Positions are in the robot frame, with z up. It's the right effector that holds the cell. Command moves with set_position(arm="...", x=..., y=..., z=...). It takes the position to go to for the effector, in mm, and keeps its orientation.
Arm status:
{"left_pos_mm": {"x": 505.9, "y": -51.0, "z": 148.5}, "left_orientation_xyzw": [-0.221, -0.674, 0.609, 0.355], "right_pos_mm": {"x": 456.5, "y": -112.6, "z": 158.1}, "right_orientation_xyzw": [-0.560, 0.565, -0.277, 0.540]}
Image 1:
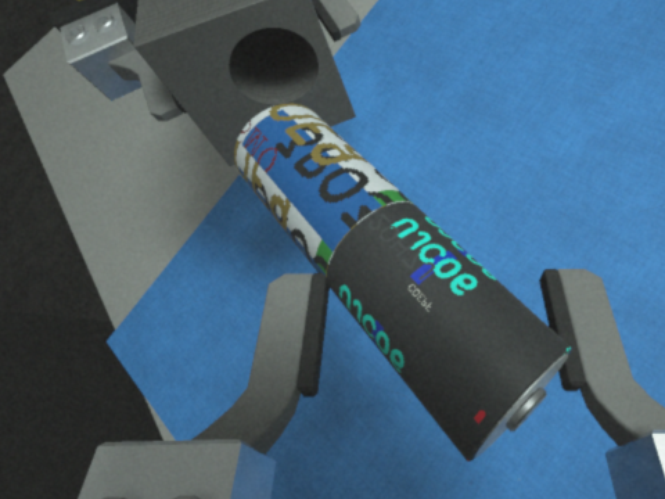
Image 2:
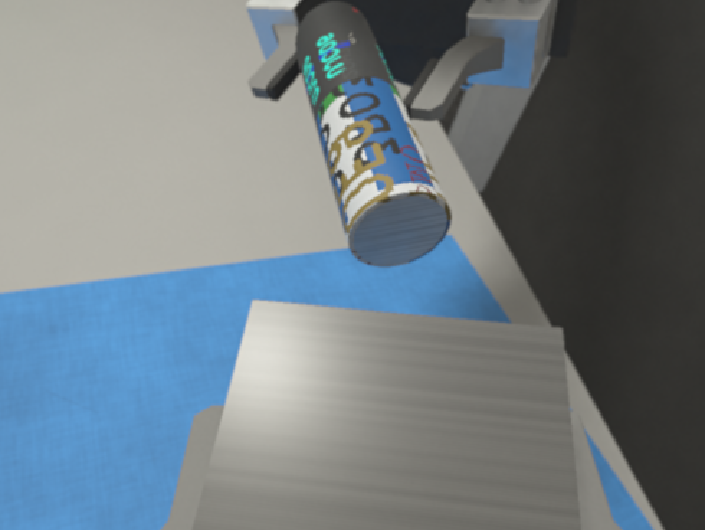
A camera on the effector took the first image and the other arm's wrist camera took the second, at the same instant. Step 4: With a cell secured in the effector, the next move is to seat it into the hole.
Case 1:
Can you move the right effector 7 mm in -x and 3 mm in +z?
set_position(arm="right", x=449.5, y=-112.6, z=161.1)
